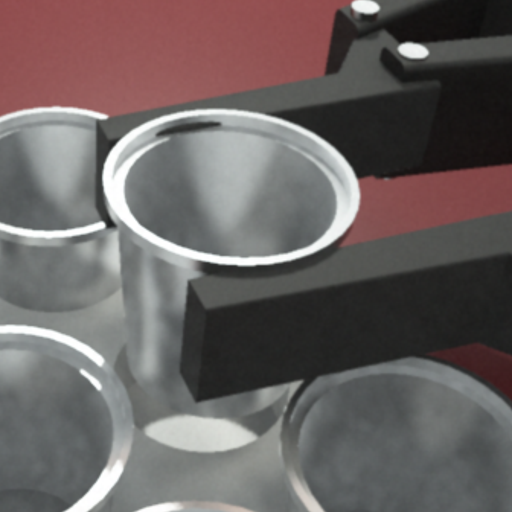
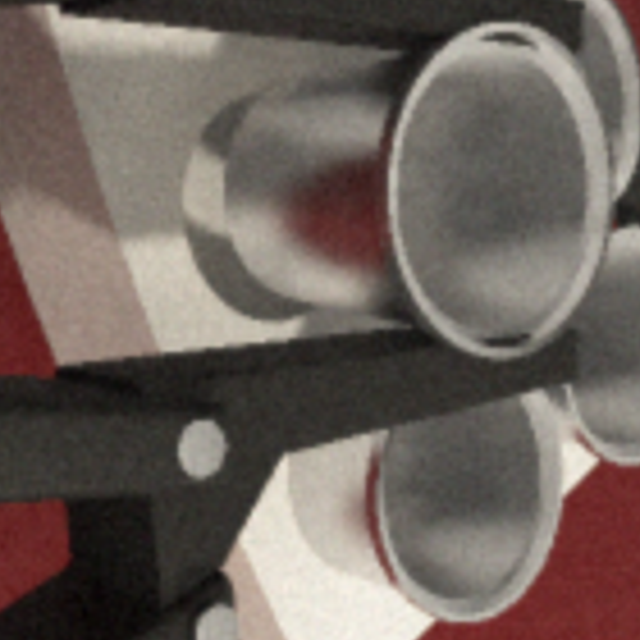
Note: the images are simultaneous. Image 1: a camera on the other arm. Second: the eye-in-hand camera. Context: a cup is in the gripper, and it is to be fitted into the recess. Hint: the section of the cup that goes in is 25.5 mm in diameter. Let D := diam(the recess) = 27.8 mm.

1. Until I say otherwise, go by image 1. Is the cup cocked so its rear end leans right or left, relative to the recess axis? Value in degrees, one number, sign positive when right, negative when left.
0
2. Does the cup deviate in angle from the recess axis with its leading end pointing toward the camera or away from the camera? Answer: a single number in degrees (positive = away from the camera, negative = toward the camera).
-3
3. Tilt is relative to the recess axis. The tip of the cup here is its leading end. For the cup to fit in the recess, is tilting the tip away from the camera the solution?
Yes
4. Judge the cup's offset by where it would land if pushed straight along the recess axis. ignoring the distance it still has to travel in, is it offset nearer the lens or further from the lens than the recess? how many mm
nearer the lens, 1.3 mm
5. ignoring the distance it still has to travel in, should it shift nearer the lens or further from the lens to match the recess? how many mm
further from the lens, 1.3 mm
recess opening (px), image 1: [200, 378]
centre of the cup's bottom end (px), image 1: [211, 352]
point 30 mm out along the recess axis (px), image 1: [214, 236]
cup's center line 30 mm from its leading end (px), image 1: [229, 195]
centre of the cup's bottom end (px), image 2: [311, 189]
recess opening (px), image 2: [275, 205]
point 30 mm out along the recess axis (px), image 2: [449, 197]
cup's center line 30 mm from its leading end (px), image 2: [494, 190]
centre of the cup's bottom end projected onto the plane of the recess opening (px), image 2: [272, 191]
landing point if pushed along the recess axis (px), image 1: [207, 385]
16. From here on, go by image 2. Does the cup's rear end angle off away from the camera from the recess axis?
no
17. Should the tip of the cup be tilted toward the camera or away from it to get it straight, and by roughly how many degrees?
Toward the camera, 2°
